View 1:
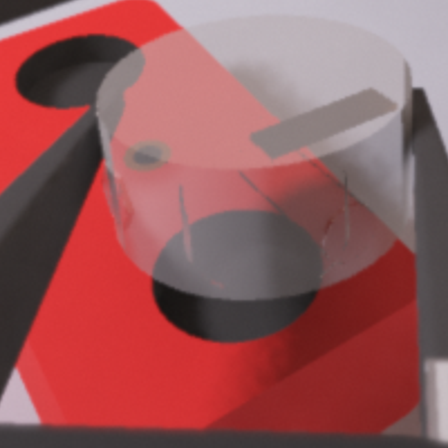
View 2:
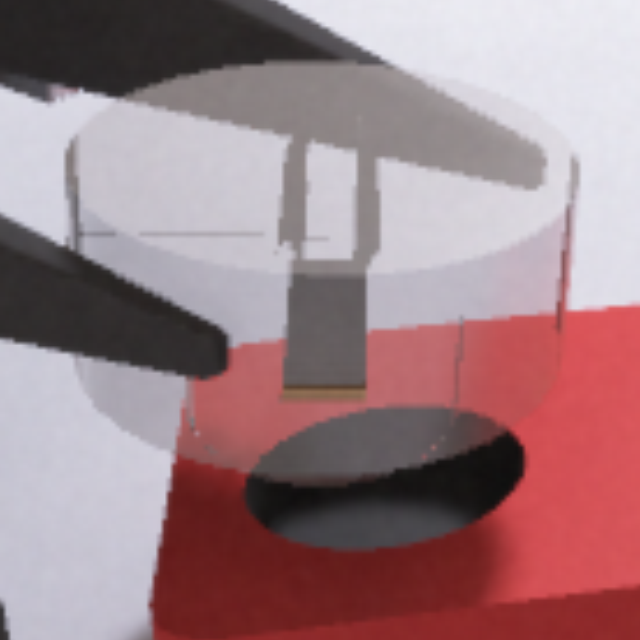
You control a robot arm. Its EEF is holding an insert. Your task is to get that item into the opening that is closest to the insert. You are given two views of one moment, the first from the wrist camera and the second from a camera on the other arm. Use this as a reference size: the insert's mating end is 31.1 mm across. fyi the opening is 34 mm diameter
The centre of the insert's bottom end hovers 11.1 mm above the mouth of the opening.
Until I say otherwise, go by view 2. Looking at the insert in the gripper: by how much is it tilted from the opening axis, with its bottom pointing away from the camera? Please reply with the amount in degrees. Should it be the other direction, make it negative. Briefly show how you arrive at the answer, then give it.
If it were straight, the insert would be seen about 62° from end-on
It's seen about 58° from end-on
Its tail end leans 62 - 58 = 4° towards the camera, so its bottom points away from the camera
=> 4
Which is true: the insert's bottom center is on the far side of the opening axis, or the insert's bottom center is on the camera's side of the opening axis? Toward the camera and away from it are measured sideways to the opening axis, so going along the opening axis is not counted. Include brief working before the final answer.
View 2: bottom at (324, 414), opening at (387, 472)
View 1: bottom at (267, 240), opening at (237, 270)
Let g be the gap along the axis, d the offset away from view 2's camera, and s the offset to the right in view 2
s ≈ -6.6 mm
In view 2 it looks 7.8 mm out along the axis: 0.86 g + 0.5 d + 0.01 s = 7.8
In view 1 it looks 6.1 mm across the axis (right is positive): -0.87 d - 0.48 s = 6.1
Solving: g = 11.1 mm, d = -3.4 mm
=> Camera's side
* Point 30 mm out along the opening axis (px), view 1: (226, 150)
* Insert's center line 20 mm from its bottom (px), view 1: (260, 148)
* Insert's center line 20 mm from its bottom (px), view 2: (328, 267)
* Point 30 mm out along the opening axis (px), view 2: (364, 252)
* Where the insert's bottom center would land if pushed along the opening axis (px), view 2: (333, 494)
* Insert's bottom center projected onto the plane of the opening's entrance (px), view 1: (270, 282)
